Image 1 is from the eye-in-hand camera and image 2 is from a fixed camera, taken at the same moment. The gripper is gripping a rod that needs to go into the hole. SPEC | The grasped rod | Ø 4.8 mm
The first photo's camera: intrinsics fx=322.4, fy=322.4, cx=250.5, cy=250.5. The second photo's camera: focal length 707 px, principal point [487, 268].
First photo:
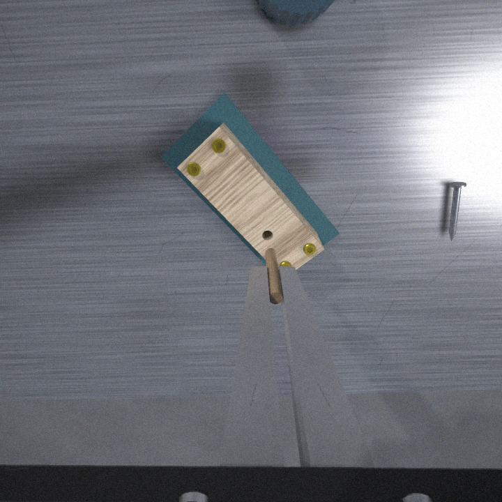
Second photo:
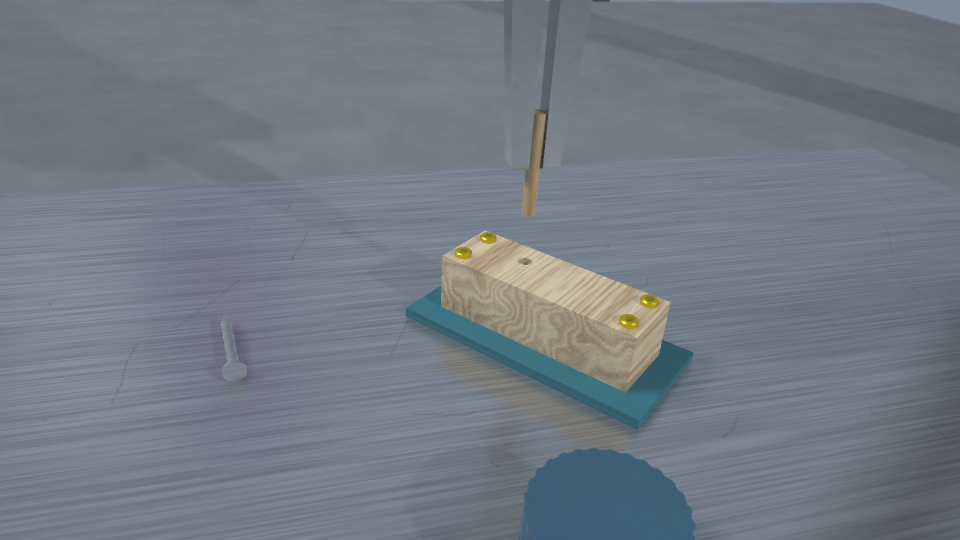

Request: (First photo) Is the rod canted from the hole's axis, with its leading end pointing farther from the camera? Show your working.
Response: Leading end at [270, 252]
30 mm back along its center line: [274, 287]
If it were straight, that would be at [274, 289]
The difference has a component of 2.1 px closer to the camera
At about 2.32 px/mm, that's 2.1 / 2.32 = 0.9 mm
Its rear end leans asin(0.9 / 30) = 2° that way, so its leading end points farther from the camera
=> yes
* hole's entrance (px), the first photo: [267, 235]
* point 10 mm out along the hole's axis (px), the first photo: [268, 244]
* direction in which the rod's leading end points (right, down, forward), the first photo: [0.01, -0.41, 0.91]
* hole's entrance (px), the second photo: [525, 260]
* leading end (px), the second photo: [528, 213]
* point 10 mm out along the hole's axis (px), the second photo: [527, 236]
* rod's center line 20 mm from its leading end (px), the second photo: [533, 160]
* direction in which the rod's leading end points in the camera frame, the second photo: [-0.07, 0.84, 0.53]
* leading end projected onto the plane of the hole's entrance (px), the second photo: [523, 260]
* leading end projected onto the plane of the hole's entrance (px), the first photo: [268, 235]
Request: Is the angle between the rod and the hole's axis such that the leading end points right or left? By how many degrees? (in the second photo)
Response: 1 deg left
